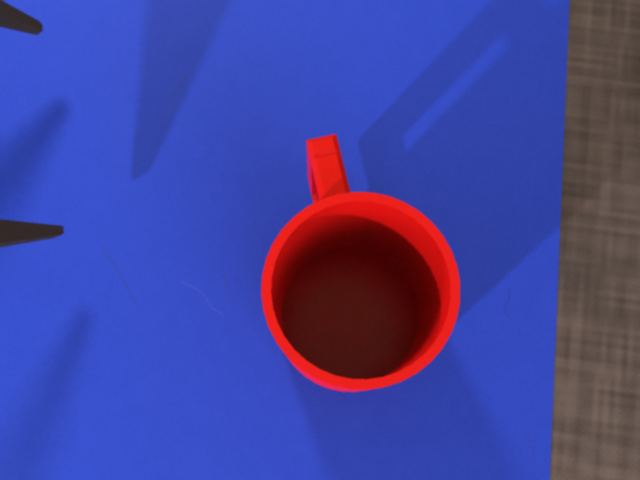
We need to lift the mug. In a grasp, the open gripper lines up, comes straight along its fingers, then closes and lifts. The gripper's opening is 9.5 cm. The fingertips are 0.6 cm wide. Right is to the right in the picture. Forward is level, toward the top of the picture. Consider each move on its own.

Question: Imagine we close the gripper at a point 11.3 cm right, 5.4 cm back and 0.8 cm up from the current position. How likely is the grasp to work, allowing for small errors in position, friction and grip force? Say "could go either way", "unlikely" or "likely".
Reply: unlikely

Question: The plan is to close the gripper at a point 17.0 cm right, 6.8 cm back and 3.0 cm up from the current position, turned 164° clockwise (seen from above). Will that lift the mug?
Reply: No

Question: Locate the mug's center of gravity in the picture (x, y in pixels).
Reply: (350, 290)

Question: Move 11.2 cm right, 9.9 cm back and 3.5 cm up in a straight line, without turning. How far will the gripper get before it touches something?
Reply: All the way

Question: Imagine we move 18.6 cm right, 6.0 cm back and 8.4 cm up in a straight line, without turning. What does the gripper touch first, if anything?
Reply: The mug

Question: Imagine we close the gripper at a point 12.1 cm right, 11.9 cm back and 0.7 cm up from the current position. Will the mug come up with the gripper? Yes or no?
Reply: No
